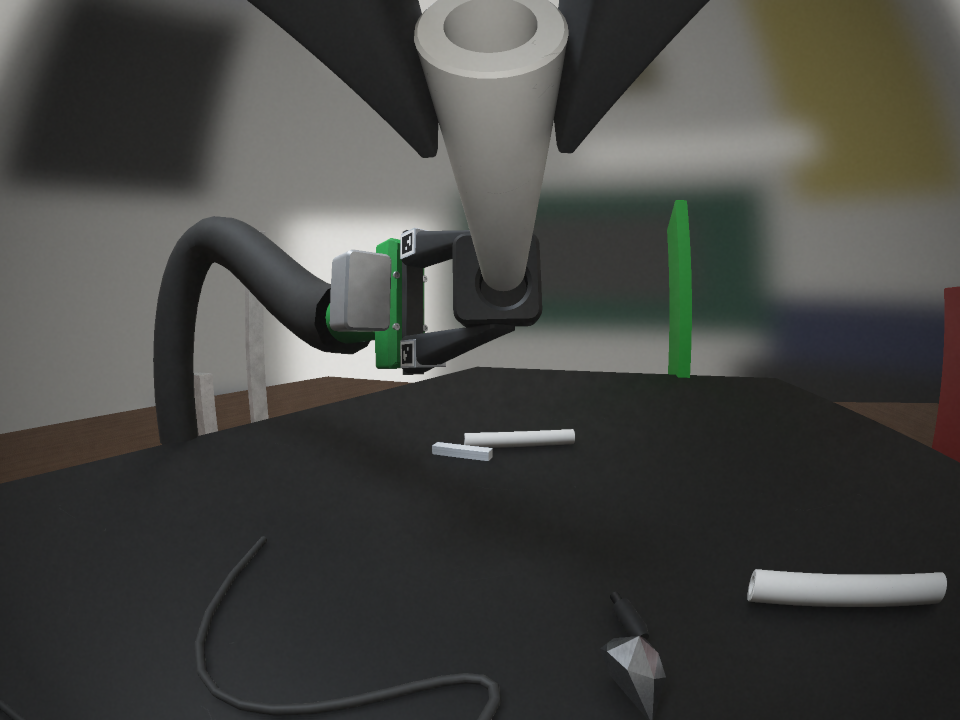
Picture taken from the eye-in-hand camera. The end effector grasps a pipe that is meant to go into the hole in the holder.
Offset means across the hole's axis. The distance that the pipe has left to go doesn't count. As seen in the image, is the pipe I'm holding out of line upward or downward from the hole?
upward
